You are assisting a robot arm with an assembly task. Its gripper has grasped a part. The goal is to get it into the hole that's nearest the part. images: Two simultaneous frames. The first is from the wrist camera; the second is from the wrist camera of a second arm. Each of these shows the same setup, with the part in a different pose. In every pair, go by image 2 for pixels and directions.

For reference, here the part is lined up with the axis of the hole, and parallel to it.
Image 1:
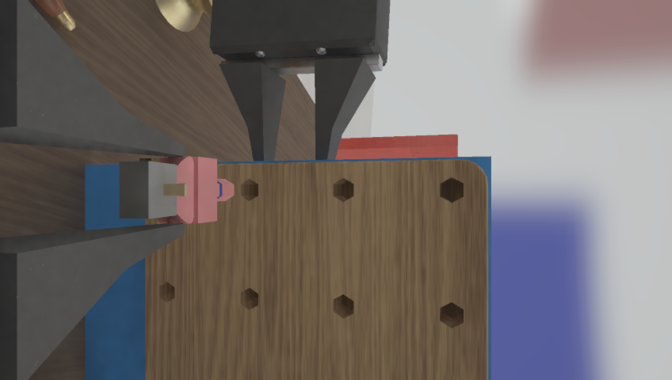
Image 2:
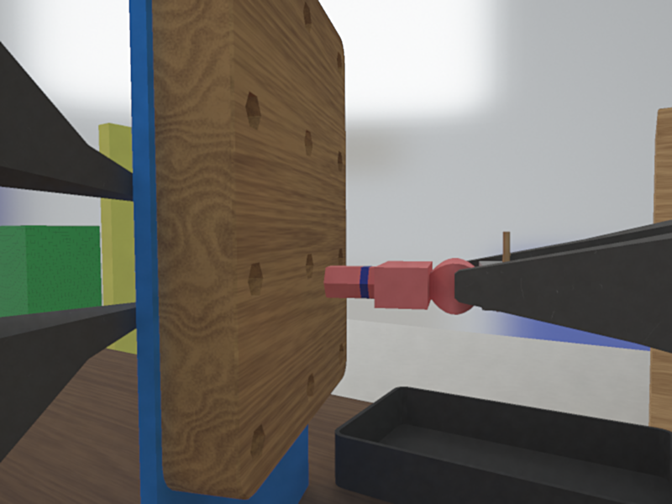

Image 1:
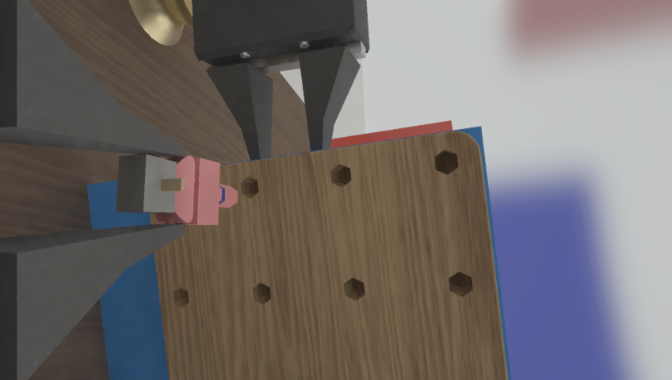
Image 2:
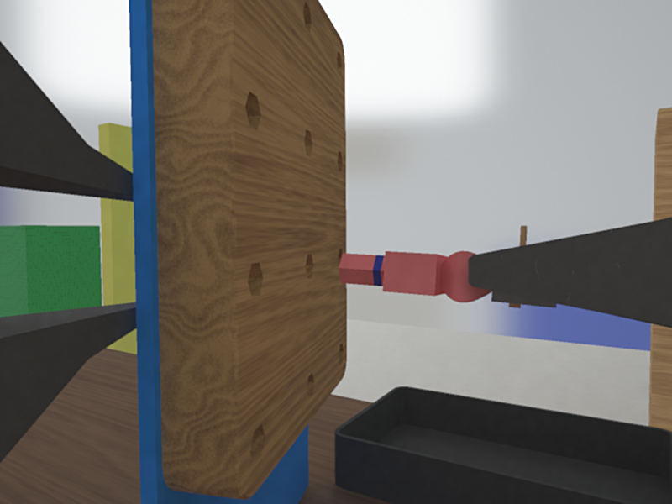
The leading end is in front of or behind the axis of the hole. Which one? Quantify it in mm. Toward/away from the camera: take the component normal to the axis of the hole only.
Behind, 3.5 mm
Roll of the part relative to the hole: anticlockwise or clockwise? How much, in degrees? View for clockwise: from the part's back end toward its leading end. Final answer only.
Clockwise, 5 degrees
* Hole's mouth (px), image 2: (255, 280)

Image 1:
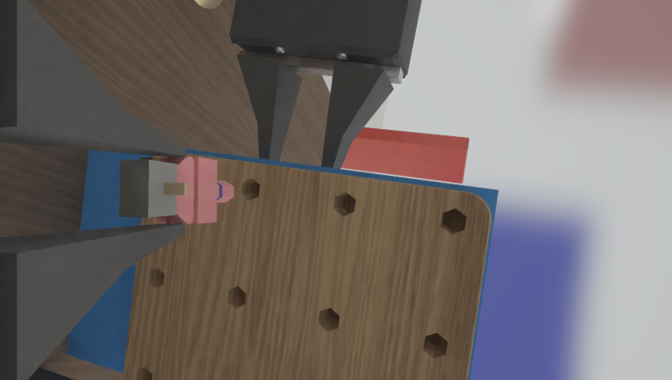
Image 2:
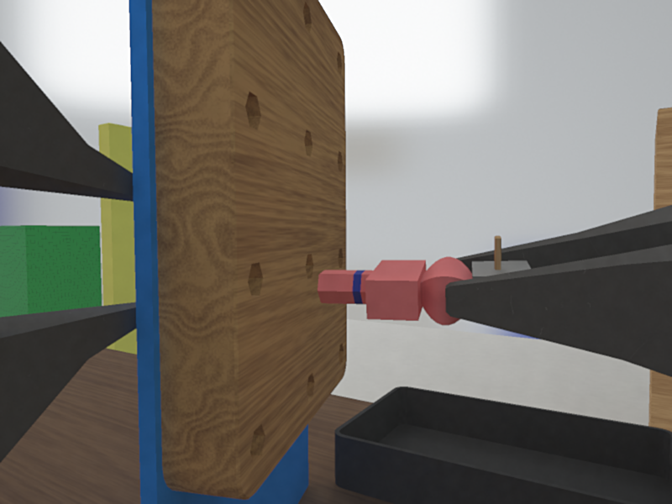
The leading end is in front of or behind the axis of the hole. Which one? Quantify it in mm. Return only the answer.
Behind, 1.4 mm
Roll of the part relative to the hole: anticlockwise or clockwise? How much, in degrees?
Anticlockwise, 8 degrees
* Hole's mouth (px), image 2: (255, 280)

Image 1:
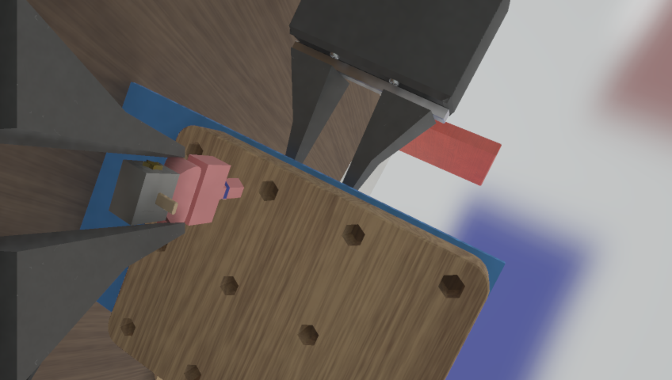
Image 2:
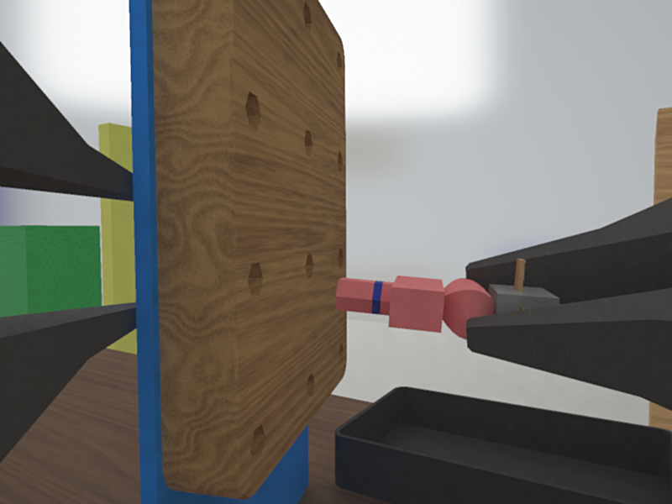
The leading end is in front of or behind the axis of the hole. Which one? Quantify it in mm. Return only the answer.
Behind, 0.5 mm
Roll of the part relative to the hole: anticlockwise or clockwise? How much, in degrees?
Anticlockwise, 1 degree
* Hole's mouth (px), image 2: (255, 280)
